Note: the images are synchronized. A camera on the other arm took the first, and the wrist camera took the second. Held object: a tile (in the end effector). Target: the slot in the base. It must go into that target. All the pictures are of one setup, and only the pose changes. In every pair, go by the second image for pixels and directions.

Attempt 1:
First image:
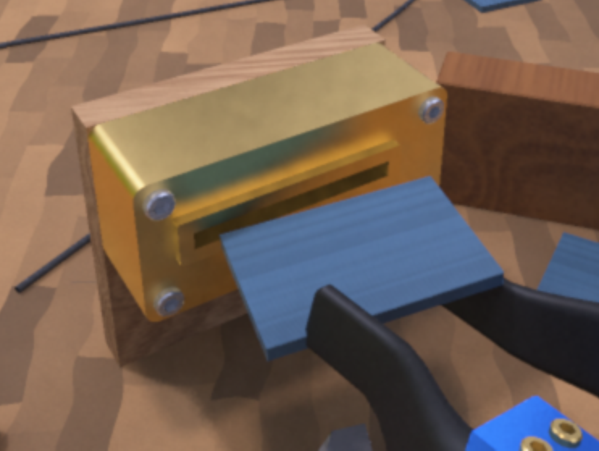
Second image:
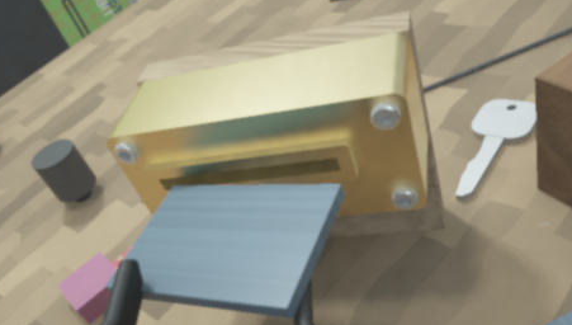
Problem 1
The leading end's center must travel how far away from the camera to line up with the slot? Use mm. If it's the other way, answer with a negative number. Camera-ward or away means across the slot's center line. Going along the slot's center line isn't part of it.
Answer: 3.2

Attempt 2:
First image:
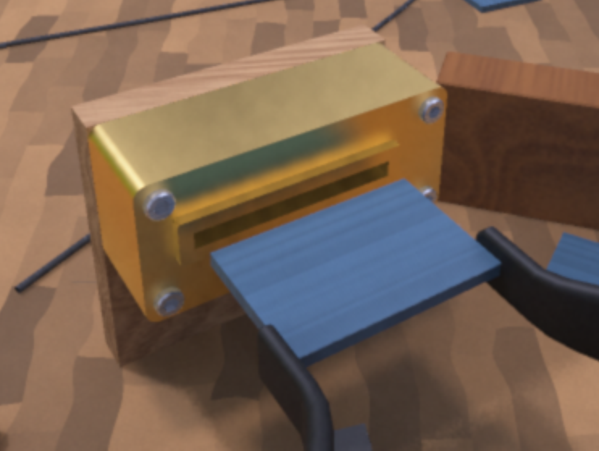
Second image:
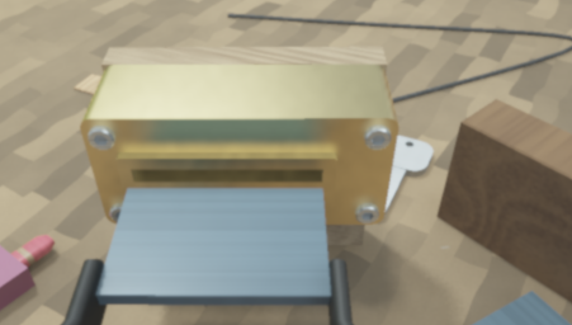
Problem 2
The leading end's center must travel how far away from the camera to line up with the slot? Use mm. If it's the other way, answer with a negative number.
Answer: 0.0

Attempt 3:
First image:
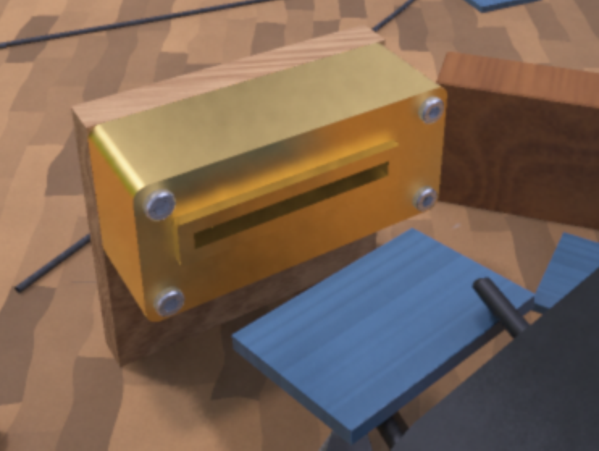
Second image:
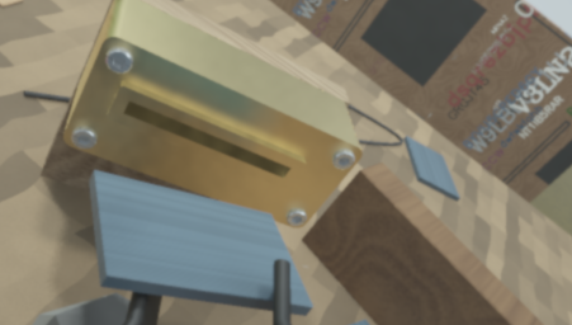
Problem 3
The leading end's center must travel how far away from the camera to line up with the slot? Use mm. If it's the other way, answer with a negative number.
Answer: -2.1
